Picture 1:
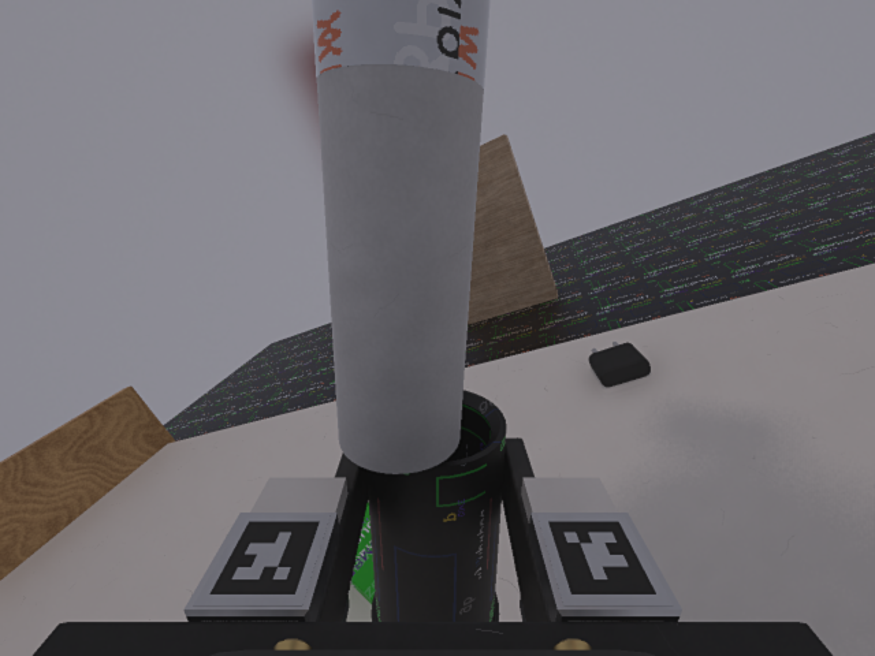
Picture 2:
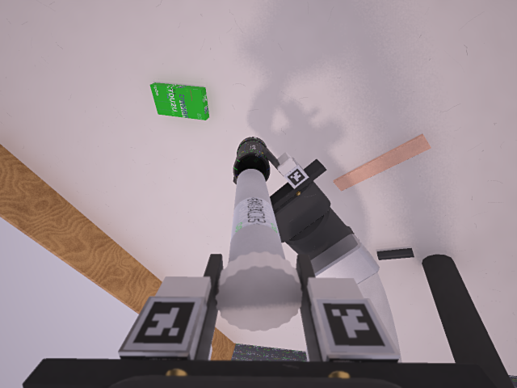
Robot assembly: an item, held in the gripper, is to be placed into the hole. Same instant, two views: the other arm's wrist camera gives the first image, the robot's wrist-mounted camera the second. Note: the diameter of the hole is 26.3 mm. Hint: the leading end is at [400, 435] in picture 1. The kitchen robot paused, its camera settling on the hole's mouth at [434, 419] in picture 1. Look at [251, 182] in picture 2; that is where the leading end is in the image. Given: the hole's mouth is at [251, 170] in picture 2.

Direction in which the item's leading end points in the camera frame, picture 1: [-0.04, 0.94, 0.34]

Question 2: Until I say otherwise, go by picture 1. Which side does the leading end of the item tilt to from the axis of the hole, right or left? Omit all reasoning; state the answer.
Left
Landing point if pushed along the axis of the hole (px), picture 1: [400, 438]
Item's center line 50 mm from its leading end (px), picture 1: [401, 187]
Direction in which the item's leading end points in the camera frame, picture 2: [-0.06, -0.38, 0.92]
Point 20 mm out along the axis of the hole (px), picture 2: [251, 178]

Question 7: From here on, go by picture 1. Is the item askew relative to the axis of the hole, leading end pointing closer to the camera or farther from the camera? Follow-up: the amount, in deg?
Farther, 1°

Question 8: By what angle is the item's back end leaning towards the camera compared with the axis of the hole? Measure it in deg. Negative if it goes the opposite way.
1

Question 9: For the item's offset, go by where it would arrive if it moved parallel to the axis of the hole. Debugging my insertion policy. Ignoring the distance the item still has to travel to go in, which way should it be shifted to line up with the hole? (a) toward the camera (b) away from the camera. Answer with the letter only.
b

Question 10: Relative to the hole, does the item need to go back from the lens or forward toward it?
Back from the lens, 6.8 mm.
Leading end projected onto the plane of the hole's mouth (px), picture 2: [251, 182]
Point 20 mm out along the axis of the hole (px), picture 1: [434, 339]
